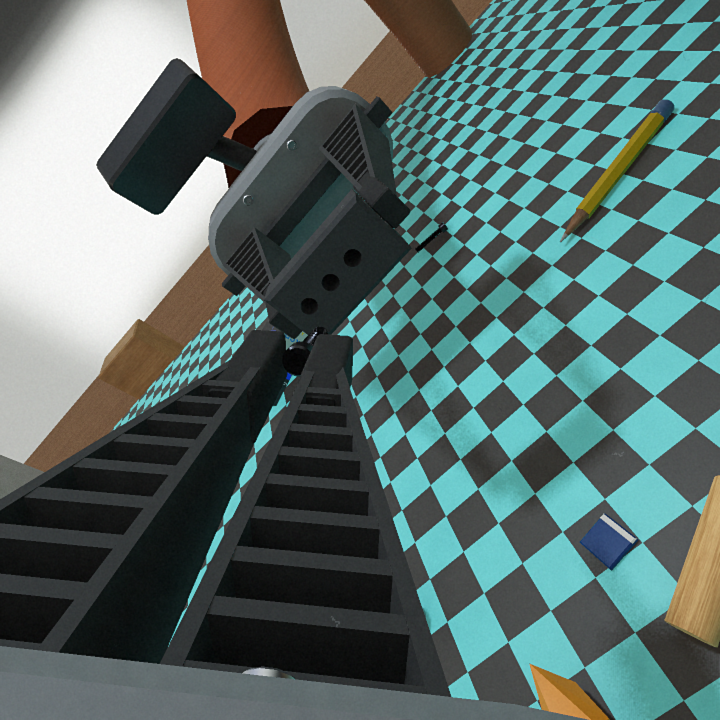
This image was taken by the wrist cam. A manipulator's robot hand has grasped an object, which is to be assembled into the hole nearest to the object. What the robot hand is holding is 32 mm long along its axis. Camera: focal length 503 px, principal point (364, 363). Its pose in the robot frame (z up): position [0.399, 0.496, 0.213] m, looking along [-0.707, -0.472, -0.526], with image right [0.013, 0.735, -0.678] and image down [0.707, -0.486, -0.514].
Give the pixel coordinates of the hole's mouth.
(309, 306)
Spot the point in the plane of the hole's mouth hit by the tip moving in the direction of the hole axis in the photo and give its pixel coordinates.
(319, 305)
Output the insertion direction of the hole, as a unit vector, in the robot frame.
[-0.93, -0.29, -0.21]
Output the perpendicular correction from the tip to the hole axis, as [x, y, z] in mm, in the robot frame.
[0.3, -2.6, 2.5]
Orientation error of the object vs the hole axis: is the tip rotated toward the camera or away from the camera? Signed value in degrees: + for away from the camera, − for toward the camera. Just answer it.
9
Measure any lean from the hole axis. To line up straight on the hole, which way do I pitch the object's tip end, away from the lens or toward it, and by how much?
Toward the lens, 9°
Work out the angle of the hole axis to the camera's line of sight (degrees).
18 degrees
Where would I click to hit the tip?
(320, 334)
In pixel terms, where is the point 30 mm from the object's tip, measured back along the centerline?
(299, 359)
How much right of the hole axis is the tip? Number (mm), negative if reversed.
4
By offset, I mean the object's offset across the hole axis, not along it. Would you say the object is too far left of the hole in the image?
No
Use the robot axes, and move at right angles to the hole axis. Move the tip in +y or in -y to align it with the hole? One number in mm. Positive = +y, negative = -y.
-3
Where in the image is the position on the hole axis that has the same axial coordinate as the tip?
(308, 334)
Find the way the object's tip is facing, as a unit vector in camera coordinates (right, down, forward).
[0.09, -0.26, 0.96]
